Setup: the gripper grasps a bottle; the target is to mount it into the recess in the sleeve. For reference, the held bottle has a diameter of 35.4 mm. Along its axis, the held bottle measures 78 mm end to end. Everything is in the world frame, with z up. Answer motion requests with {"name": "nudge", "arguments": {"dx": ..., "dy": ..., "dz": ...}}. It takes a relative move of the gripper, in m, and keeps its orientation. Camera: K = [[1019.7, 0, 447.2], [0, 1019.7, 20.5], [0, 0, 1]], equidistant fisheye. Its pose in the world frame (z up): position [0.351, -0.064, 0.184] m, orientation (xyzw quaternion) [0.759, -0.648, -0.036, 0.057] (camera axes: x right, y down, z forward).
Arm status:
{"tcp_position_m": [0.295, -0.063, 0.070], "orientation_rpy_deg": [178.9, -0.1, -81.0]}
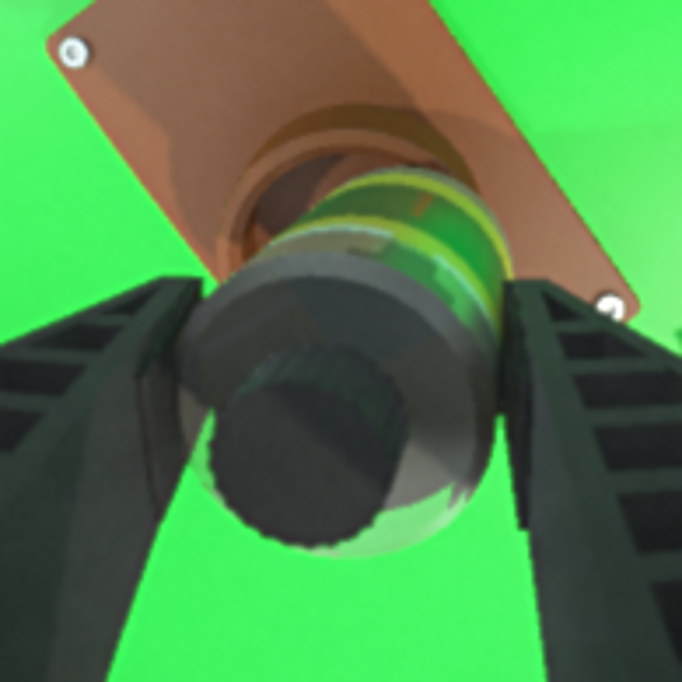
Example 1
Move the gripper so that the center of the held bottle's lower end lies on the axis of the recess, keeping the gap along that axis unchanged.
{"name": "nudge", "arguments": {"dx": -0.002, "dy": 0.009, "dz": 0.000}}
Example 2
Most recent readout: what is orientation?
[178.9, -0.1, -81.0]
